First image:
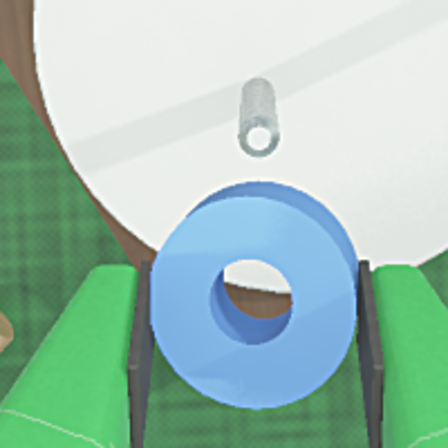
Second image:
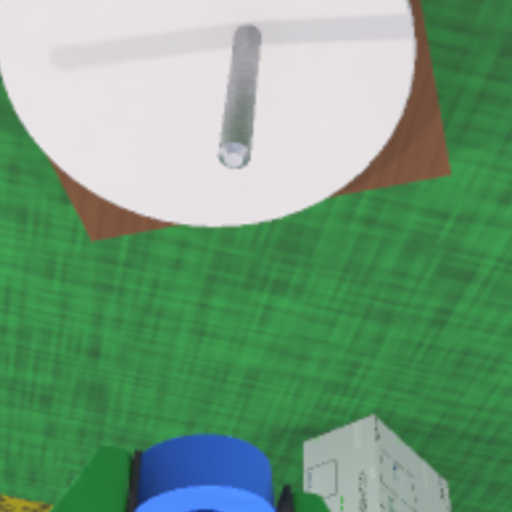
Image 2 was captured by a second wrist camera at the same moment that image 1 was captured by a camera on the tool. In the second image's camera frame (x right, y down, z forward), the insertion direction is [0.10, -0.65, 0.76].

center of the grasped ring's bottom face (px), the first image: x=262, y=279
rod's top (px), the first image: x=258, y=138
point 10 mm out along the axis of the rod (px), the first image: x=259, y=147
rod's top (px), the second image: x=233, y=160
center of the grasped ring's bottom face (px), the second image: x=200, y=472
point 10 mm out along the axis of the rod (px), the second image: x=231, y=186
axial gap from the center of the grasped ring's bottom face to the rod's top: 88 mm
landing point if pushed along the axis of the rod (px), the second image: x=235, y=156
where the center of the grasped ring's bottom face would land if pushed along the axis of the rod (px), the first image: x=259, y=145
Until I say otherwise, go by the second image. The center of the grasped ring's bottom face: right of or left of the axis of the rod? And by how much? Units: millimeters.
0 mm
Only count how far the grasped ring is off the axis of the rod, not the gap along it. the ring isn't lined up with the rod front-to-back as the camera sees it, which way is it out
forward, toward the camera
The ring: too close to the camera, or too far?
Too close
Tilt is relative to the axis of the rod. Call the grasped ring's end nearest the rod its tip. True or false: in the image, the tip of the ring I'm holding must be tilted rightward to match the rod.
True
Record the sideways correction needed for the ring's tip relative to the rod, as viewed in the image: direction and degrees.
Right, 8°
